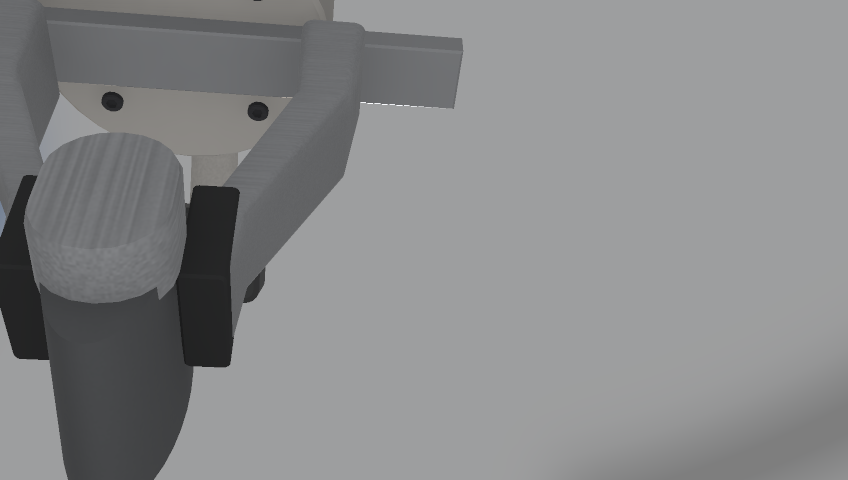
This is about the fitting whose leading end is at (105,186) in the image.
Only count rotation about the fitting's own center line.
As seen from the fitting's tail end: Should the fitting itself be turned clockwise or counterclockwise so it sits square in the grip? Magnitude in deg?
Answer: Counterclockwise, 1°
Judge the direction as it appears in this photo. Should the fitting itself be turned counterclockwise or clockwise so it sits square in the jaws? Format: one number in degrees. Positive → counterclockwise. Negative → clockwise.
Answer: -1
